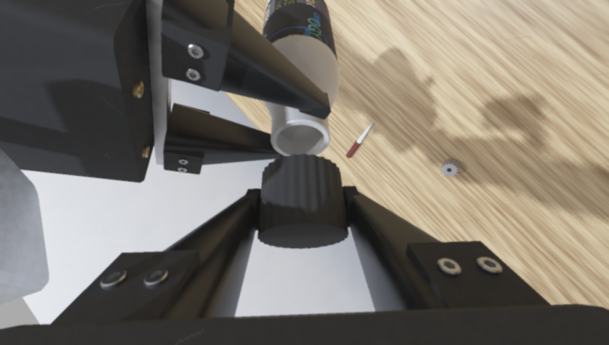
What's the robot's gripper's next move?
It's lined up and straight, so slide it straight on.
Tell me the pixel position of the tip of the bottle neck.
[300, 142]
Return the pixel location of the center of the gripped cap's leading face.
[301, 176]
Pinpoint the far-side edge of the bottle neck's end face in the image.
[301, 158]
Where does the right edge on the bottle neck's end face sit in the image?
[329, 141]
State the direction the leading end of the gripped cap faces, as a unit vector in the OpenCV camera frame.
[-0.03, -0.86, 0.51]
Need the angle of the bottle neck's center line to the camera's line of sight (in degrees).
50°
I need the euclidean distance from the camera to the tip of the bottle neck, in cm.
11.6 cm
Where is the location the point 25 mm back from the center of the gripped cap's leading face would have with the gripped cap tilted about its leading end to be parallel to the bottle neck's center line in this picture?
[303, 230]
